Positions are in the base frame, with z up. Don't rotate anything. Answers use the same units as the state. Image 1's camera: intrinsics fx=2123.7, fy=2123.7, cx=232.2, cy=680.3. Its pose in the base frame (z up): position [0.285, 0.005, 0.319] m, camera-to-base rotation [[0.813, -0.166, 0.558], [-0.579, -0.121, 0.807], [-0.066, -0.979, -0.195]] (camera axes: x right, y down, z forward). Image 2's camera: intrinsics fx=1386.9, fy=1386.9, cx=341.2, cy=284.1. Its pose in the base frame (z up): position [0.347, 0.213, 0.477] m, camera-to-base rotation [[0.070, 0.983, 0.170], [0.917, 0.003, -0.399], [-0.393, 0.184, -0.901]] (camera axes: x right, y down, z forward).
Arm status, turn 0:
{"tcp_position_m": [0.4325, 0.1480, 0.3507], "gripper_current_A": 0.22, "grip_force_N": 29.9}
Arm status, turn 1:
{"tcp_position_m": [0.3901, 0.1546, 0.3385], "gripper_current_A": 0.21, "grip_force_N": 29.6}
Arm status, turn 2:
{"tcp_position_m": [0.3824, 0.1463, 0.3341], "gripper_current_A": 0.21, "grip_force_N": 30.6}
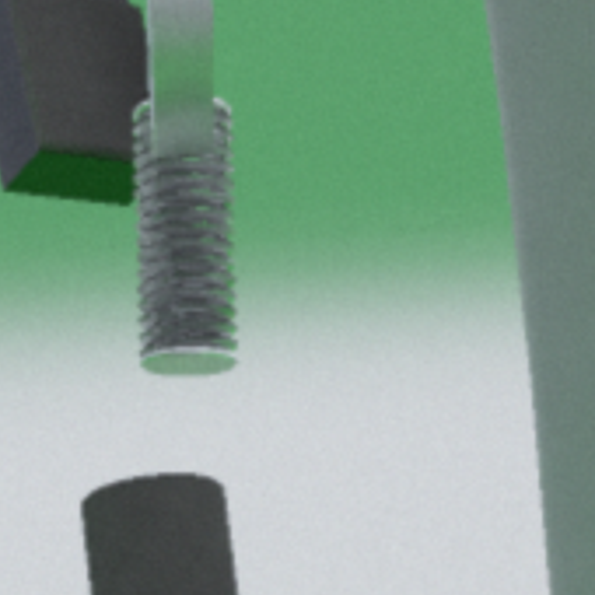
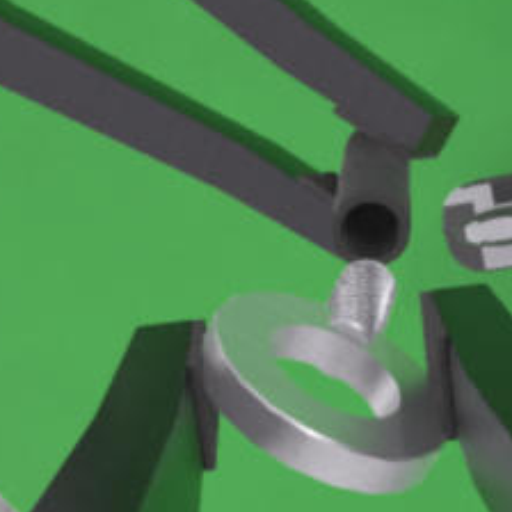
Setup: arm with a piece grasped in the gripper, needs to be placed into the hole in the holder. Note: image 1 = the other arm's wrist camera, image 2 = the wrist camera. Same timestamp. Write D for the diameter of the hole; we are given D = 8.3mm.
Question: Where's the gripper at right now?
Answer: [0.3824, 0.1463, 0.3341]
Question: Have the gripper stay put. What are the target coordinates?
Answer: [0.3824, 0.1463, 0.3341]
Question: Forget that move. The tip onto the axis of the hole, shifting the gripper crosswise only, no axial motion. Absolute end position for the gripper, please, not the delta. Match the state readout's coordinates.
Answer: [0.3780, 0.1469, 0.3346]
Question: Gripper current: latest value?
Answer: 0.21 A
